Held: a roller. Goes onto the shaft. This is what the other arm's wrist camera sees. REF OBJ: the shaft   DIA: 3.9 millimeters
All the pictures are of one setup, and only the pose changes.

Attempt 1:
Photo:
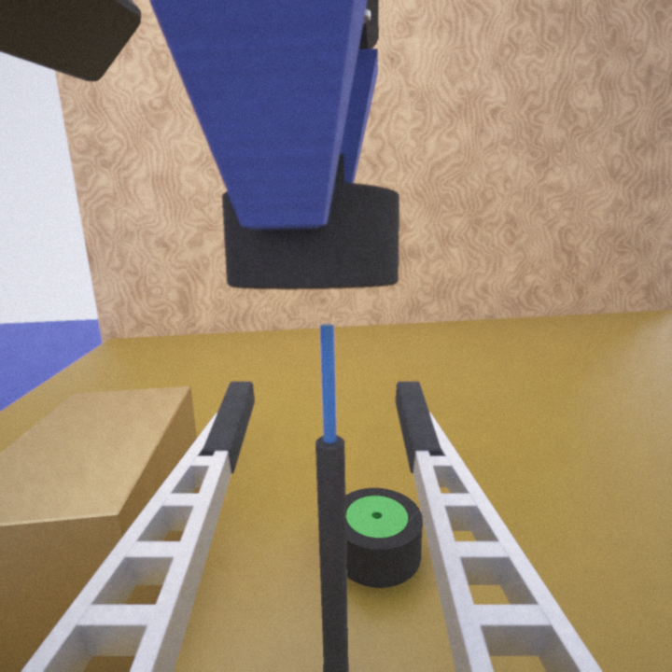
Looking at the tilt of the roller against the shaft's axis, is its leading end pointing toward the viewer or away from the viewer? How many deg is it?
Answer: Toward, 5.3°
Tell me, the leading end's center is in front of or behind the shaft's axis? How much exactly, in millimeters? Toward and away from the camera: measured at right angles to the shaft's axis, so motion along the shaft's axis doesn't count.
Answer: In front, 1 mm
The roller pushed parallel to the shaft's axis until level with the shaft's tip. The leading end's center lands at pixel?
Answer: x=314, y=326
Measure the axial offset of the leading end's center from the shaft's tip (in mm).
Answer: 11 mm

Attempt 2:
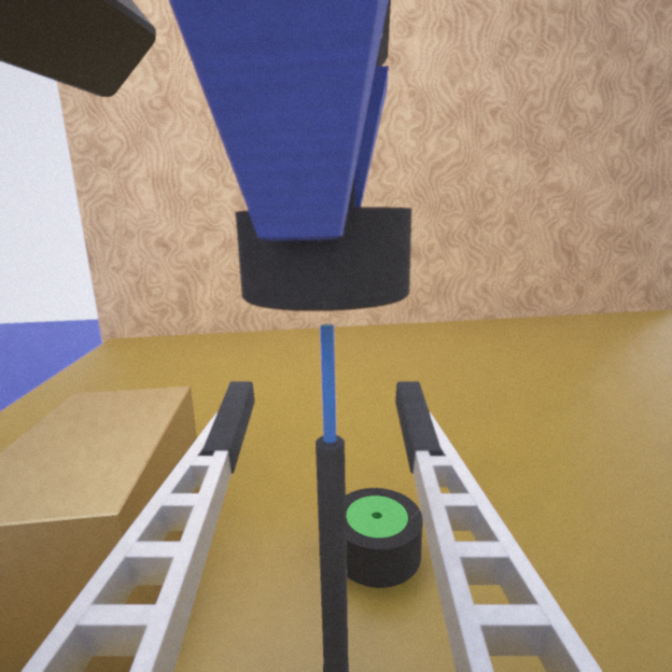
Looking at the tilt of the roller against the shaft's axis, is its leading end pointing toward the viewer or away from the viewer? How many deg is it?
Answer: 0.0°
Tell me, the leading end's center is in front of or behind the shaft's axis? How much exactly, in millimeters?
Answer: 0 mm
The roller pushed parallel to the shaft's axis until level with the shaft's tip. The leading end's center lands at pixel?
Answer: x=327, y=324
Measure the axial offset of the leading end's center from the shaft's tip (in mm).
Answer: 8 mm

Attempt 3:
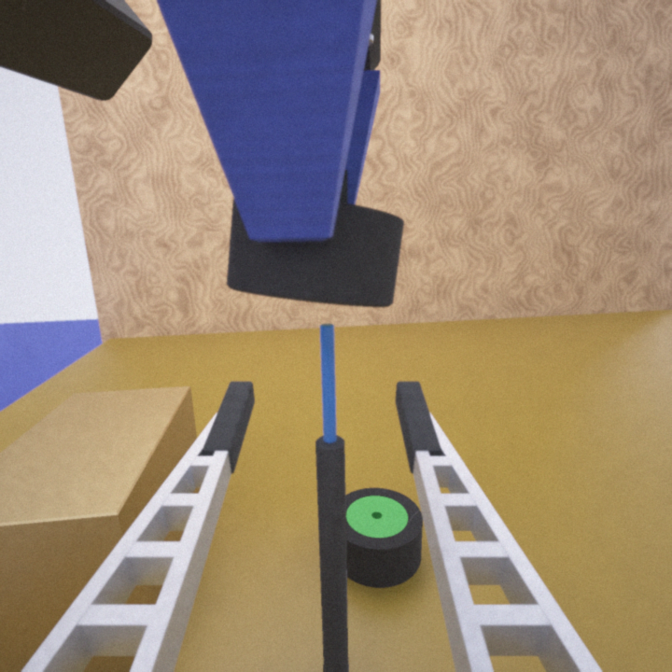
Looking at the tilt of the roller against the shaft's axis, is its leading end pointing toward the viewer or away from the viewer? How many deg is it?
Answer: Toward, 6.2°
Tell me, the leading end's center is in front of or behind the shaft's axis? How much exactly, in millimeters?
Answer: 0 mm
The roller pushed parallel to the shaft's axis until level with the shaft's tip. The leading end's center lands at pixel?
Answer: x=311, y=324
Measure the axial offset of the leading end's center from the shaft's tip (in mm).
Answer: 8 mm

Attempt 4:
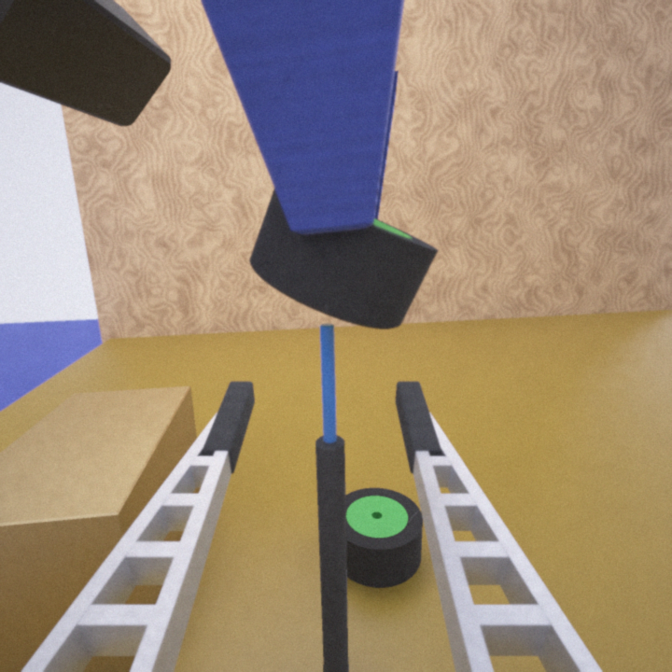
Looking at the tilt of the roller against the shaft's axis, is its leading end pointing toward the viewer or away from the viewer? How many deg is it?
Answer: Away, 6.1°
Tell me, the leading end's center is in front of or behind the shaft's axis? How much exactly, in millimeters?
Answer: Behind, 2 mm
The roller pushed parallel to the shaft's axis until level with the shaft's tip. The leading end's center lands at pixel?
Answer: x=327, y=322
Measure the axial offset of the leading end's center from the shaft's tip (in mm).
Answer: 9 mm

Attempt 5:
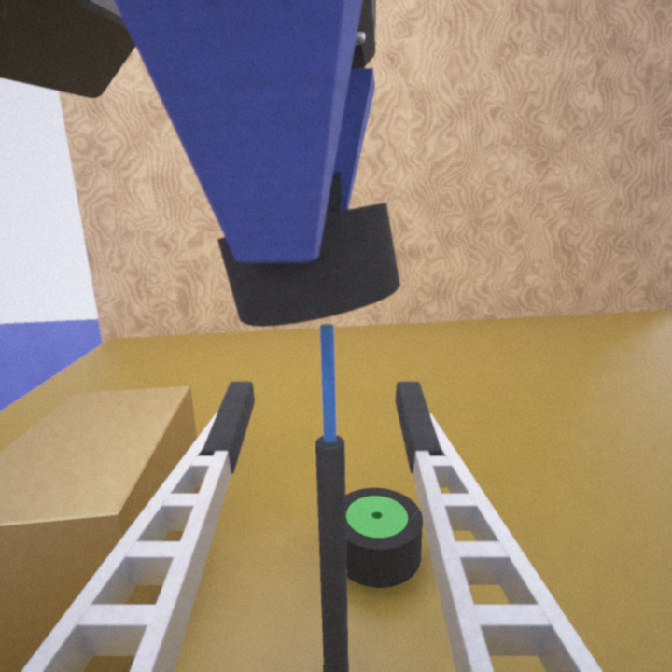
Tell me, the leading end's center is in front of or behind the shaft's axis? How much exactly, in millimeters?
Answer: Behind, 1 mm
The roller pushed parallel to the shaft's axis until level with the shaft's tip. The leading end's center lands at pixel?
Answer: x=320, y=323
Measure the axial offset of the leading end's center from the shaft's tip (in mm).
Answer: 6 mm

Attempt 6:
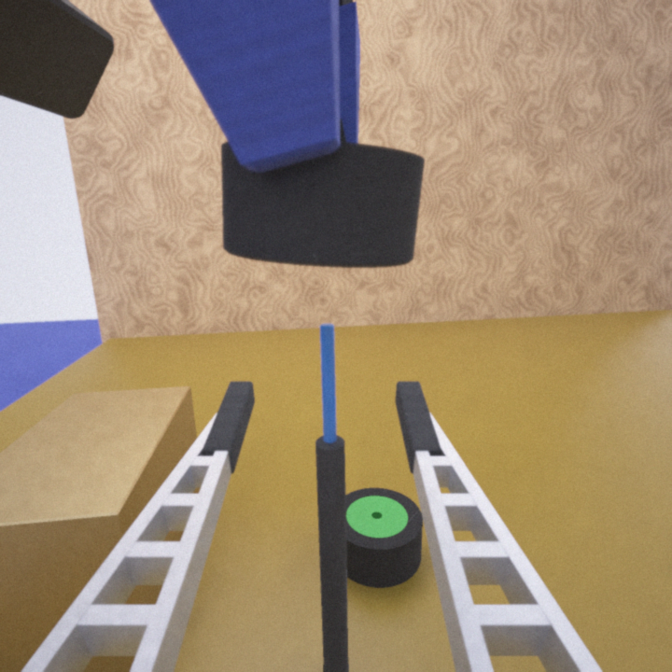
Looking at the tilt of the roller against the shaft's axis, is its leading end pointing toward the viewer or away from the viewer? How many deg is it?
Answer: Away, 2.1°
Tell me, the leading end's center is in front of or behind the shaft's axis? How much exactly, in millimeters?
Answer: In front, 10 mm
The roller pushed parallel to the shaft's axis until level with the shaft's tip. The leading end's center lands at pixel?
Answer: x=321, y=334
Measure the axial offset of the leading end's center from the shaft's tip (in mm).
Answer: 20 mm

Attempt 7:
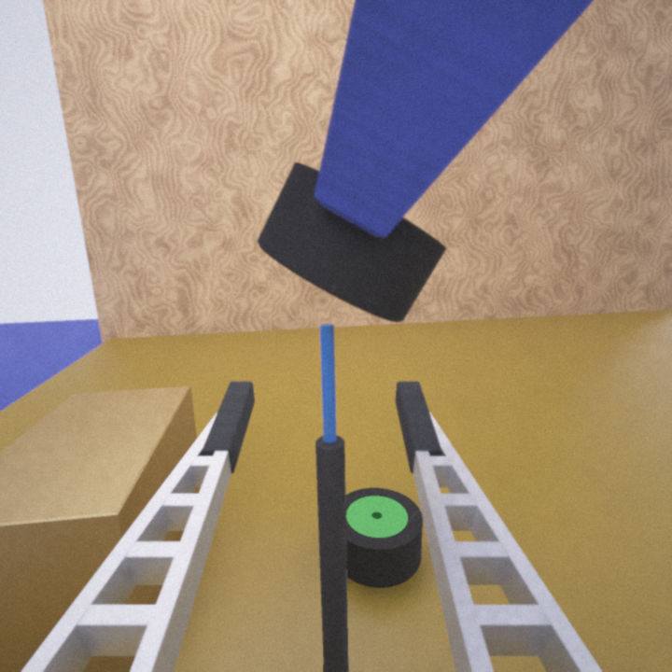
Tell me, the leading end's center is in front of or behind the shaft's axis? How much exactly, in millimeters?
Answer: Behind, 2 mm
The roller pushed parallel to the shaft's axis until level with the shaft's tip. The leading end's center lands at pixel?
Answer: x=331, y=323
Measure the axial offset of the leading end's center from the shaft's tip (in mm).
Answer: 11 mm

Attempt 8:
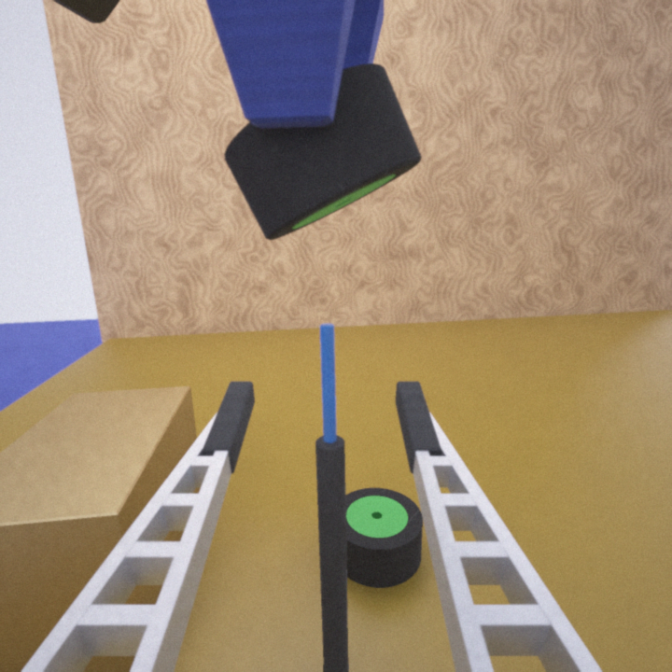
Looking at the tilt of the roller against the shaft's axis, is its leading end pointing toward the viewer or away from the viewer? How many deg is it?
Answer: Toward, 1.8°
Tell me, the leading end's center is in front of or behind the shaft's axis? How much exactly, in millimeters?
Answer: Behind, 2 mm
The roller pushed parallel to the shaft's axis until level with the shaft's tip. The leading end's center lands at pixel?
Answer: x=344, y=322
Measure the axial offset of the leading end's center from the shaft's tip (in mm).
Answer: 32 mm
